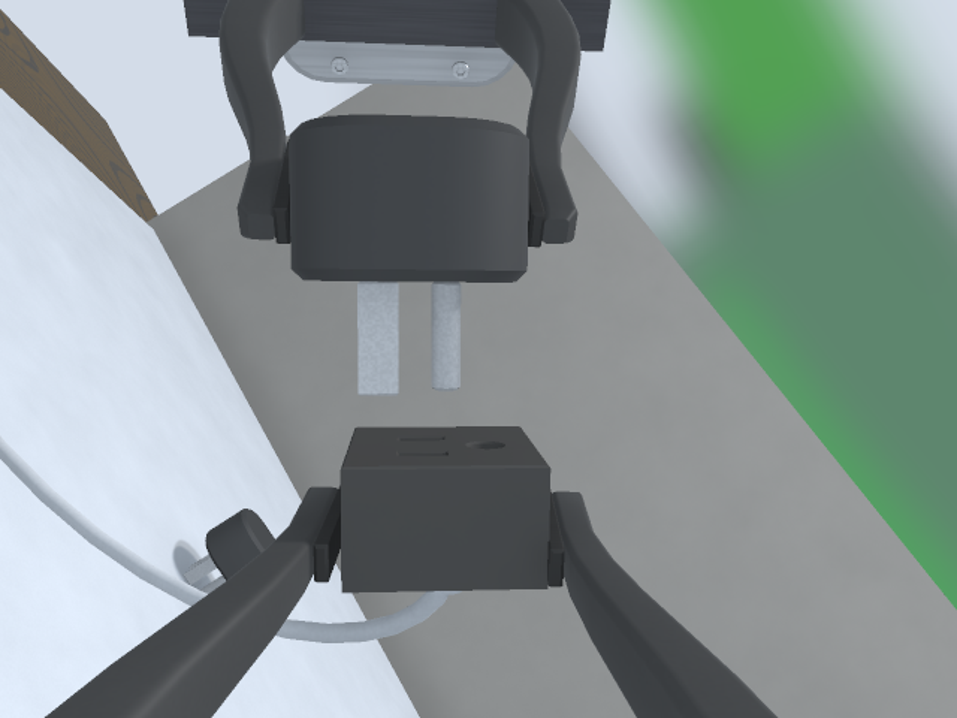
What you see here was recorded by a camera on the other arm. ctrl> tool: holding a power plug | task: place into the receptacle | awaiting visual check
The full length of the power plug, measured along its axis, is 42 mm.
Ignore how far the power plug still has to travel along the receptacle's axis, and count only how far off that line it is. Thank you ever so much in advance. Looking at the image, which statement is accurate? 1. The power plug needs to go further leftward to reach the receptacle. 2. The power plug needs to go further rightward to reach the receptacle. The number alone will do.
2
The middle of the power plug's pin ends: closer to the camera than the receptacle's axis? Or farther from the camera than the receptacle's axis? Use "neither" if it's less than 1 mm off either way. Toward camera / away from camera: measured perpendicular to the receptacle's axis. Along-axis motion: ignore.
Closer
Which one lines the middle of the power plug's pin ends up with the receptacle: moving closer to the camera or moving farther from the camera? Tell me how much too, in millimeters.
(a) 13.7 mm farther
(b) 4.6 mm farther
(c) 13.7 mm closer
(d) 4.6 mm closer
b
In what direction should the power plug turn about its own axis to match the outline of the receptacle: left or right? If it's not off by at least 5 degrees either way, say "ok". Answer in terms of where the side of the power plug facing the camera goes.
ok
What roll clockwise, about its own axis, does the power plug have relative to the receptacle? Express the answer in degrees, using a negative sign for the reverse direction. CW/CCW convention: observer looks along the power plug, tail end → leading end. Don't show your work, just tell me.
-1.4
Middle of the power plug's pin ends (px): (410, 389)
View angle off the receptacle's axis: 78.4 degrees
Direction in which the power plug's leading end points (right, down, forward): [-0.01, 0.99, 0.11]
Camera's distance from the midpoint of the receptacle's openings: 14.6 cm
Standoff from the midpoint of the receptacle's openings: 10.2 mm
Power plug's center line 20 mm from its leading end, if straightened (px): (410, 267)
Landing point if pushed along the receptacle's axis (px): (410, 450)
